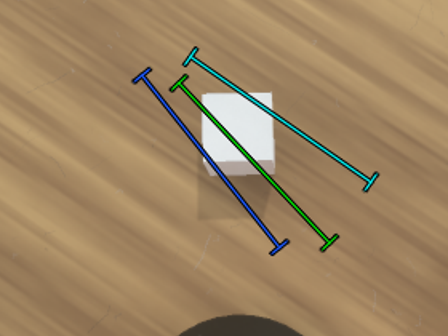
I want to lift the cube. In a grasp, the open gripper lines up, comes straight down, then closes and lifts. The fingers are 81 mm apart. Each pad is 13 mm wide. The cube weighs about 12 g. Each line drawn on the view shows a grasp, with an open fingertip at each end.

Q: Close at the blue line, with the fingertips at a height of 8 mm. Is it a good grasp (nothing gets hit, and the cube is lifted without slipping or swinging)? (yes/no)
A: no
